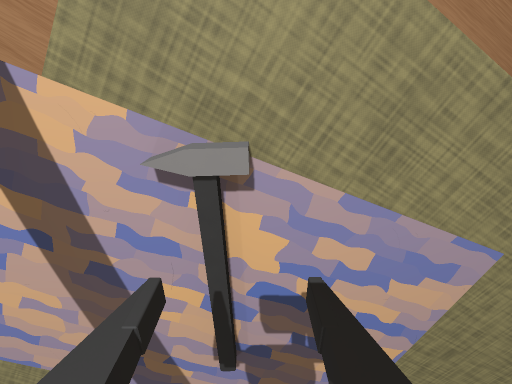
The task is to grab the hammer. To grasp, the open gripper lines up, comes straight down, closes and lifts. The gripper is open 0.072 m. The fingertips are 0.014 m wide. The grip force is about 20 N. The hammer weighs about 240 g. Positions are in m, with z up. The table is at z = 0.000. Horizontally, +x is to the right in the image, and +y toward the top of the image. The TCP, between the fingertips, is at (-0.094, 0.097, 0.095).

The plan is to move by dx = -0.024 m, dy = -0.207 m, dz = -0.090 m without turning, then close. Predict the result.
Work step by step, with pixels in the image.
Open fingertips: (196, 361) and (256, 361)
Their height above the table: 0.005 m
Way in: clear.
The fingers overlap it by 0.010 m from their tips.
Width at the pads: 0.018 m
Once gripped, the pads press on it head-on.
Weight: about 240 g
Center of mass: (209, 185), 0.227 m horizontally from the middle of where it's gripped
That's more twist than the pads can resist.
Answer: It swings in the fingers, since they grip too far from its center of mass.
